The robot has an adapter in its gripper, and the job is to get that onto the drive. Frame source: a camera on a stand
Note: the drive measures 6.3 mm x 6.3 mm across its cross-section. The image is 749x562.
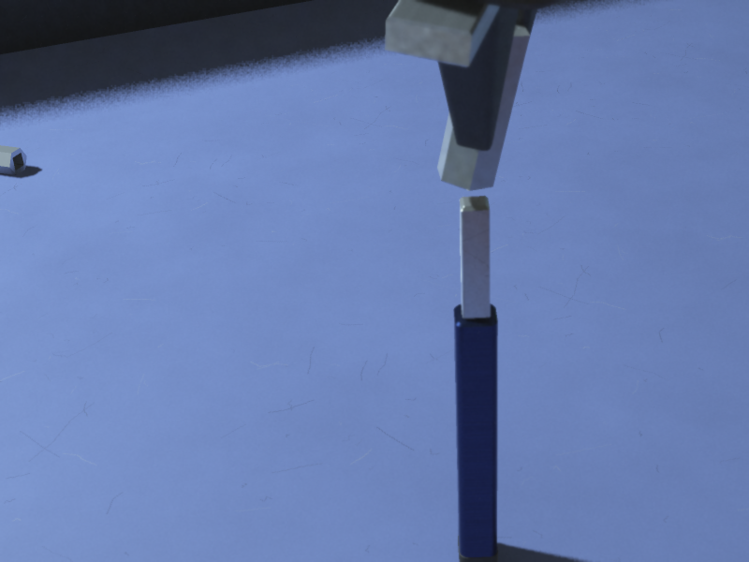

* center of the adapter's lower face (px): [464, 178]
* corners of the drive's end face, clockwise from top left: [461, 196], [485, 195], [487, 205], [463, 206]
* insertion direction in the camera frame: [0.06, 0.86, 0.51]
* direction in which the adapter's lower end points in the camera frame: [-0.17, 0.86, 0.49]
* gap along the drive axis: 5.0 mm
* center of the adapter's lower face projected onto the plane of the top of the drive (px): [464, 198]
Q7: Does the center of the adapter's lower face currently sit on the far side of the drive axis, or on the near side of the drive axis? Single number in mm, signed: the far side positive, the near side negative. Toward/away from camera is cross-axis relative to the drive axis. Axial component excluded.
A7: 1.2
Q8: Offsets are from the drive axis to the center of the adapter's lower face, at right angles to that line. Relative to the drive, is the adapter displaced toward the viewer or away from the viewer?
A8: Away from the viewer
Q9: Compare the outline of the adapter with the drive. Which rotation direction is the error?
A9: Clockwise
